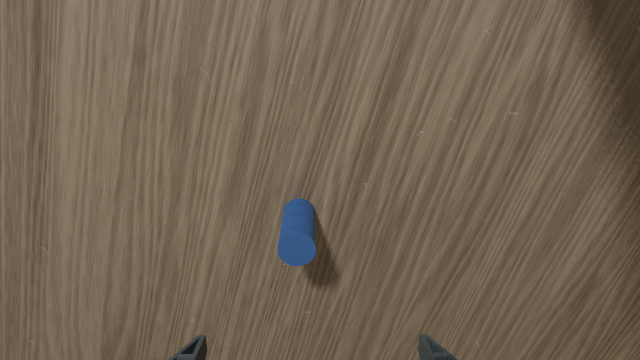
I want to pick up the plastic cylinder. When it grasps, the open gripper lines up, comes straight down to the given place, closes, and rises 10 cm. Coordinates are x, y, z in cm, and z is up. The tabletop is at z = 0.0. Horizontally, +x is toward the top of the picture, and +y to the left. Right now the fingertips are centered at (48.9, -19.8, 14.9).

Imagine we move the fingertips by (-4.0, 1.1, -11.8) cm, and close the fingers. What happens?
It slips out as the fingers close.

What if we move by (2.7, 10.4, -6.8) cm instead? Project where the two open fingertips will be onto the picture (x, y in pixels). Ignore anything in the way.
(16, 196) and (175, 196)

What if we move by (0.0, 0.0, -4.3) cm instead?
(229, 271) and (396, 271)

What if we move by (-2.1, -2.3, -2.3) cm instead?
(277, 341) and (454, 340)
